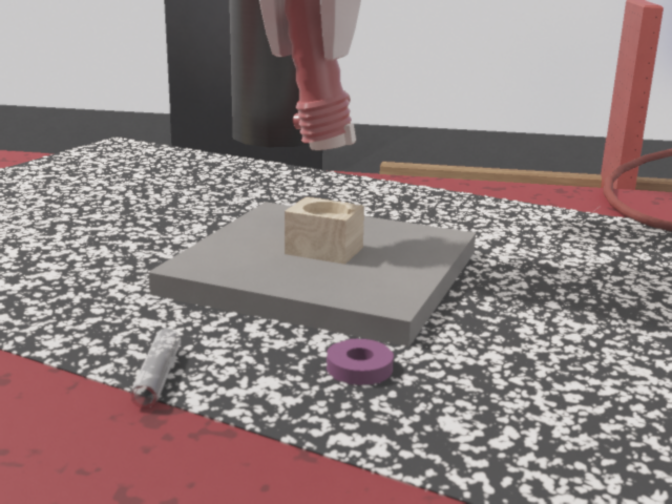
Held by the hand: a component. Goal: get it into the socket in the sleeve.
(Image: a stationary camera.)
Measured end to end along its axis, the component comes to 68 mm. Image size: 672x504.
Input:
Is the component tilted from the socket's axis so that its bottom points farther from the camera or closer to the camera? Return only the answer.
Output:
Closer
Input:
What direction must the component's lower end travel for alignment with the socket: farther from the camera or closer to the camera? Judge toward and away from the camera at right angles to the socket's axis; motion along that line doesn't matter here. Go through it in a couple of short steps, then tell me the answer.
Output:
Bottom at [330, 145], socket at [325, 208]
Gap along the axis ≈ 28.4 mm
Pushed straight in, it lands at [328, 203]
Its miss has a component of 5.1 px farther from the camera
Scale that way ≈ 0.63 px/mm
Offset = 5.1 / 0.63 = 8.1 mm
Answer: Closer
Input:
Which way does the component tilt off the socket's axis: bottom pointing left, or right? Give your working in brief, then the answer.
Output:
Bottom at [330, 145]
50 mm back along its center line: [312, 37]
If it were straight, that would be at [332, 36]
The difference has a component of 19.5 px left
At about 2.21 px/mm, that's 19.5 / 2.21 = 8.8 mm
Its top leans asin(8.8 / 50) = 10° that way, so its bottom points right
Answer: Right
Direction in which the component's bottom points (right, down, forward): [0.16, 0.94, 0.29]
